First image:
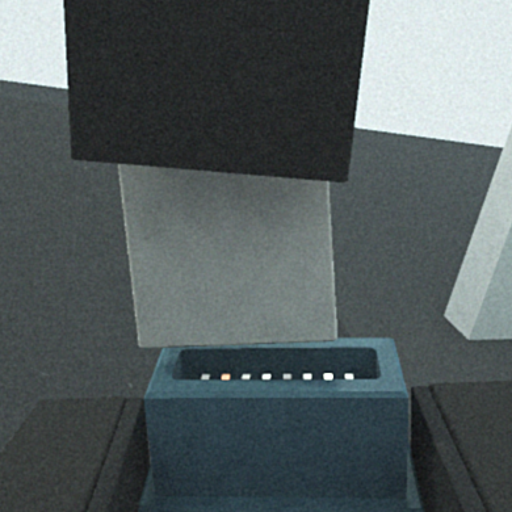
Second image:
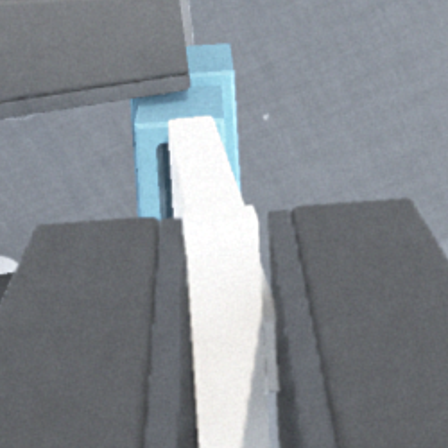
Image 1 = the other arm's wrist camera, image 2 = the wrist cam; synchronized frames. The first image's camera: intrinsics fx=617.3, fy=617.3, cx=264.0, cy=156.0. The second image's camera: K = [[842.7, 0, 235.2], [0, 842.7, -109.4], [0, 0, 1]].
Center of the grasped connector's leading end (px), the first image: x=239, y=335
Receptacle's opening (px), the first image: x=276, y=363
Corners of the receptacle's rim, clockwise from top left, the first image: x=180, y=348, x=375, y=347, x=382, y=379, x=170, y=380
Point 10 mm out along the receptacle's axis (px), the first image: x=271, y=268
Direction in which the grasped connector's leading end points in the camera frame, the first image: [0.07, 0.98, 0.17]
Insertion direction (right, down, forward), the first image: [0.05, 0.96, 0.27]
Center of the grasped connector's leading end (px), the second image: x=195, y=209
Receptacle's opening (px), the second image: x=186, y=232
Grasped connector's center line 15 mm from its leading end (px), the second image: x=212, y=284
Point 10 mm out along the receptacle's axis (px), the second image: x=184, y=285
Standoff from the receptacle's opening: 2.3 mm
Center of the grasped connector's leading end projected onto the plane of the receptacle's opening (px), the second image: x=195, y=199
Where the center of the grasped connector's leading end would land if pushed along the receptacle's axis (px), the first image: x=240, y=356
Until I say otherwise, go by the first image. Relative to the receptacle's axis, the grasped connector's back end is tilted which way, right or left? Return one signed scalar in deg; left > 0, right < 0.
1
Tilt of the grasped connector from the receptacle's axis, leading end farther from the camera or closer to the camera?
Closer
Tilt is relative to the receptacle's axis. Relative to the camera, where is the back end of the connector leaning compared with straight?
Away from the camera
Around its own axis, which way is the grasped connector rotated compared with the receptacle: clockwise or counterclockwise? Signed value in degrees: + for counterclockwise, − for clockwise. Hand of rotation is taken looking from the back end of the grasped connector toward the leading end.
0
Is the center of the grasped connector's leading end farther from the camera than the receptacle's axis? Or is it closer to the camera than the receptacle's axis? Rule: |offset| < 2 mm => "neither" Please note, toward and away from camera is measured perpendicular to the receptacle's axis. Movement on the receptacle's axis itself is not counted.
neither
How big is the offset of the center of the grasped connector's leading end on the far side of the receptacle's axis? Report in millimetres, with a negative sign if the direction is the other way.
1.6
